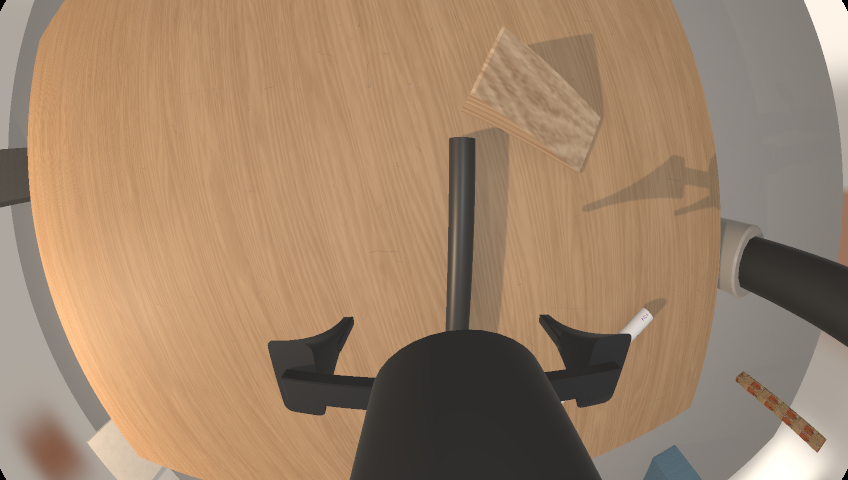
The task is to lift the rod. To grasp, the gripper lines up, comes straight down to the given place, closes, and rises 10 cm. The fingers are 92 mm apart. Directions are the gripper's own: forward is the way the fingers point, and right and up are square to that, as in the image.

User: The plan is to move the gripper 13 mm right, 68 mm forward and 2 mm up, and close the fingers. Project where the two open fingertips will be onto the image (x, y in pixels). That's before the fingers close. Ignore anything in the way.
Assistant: (394, 273) and (524, 272)

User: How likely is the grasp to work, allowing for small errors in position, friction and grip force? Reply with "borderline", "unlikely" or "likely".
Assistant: unlikely

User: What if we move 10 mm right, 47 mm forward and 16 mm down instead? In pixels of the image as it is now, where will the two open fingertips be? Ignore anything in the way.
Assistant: (387, 309) and (526, 307)

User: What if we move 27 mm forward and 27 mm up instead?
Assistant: (361, 253) and (527, 252)

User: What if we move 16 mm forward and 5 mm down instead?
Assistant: (361, 315) and (528, 313)

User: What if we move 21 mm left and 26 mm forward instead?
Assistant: (330, 298) and (489, 299)

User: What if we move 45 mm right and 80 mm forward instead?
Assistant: (439, 271) and (556, 269)

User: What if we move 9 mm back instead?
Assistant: (349, 328) and (545, 326)

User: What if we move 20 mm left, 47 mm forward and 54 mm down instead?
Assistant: (348, 355) and (478, 357)

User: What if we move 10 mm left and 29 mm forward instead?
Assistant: (349, 297) and (506, 297)
